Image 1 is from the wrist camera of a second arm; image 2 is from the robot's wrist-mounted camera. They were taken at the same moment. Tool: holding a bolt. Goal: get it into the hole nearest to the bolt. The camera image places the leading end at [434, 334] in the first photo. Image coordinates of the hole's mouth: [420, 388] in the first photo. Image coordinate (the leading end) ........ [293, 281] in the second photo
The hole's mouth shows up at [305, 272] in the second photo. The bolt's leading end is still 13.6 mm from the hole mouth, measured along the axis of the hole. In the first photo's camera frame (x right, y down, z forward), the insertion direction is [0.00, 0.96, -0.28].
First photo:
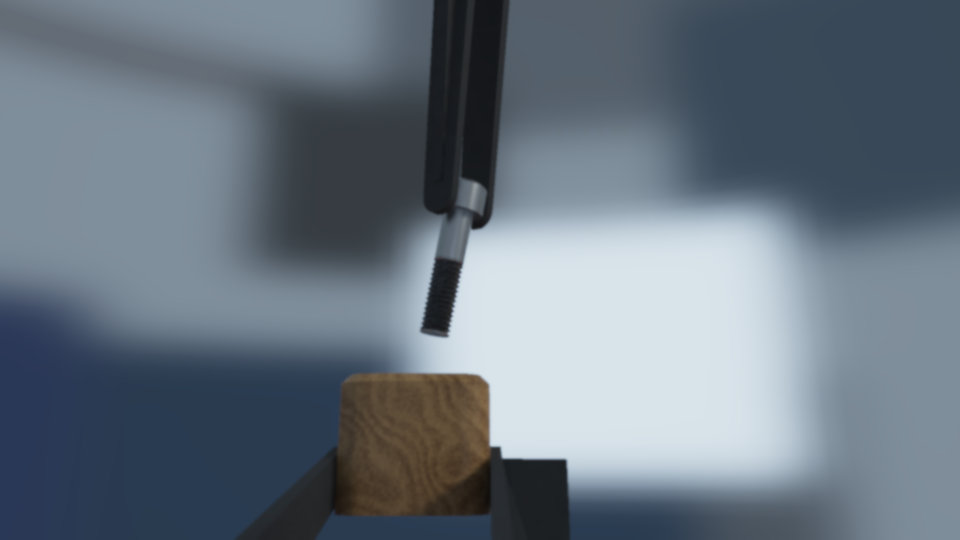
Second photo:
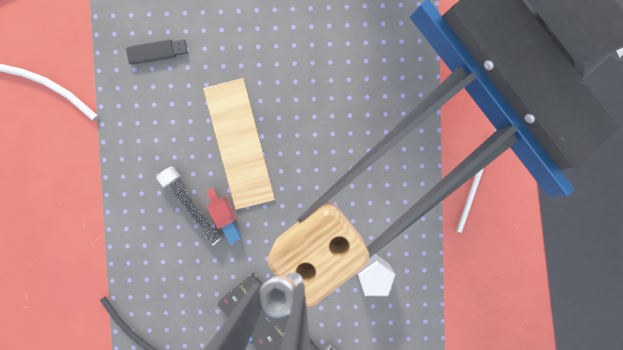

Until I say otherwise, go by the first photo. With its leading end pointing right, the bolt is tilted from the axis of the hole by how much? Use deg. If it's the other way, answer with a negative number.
-10
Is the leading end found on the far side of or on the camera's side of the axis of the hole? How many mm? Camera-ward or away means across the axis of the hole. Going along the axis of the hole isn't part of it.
3 mm to the far side
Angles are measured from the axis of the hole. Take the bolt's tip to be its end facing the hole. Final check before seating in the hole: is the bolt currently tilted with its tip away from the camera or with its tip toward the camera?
It is tilted with its tip 4° away from the camera.
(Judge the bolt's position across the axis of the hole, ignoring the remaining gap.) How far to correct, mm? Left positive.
3 mm
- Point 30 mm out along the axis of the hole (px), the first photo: [422, 268]
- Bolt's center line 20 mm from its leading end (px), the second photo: [286, 289]
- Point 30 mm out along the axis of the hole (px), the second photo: [303, 295]
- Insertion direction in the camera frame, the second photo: [0.02, -0.07, 1.00]
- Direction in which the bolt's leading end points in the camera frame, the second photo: [0.10, 0.10, 0.99]
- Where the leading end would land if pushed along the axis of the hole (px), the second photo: [295, 272]
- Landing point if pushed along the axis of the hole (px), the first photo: [433, 389]
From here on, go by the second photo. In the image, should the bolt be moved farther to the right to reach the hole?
Yes
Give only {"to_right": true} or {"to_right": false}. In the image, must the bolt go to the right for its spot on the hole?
{"to_right": true}
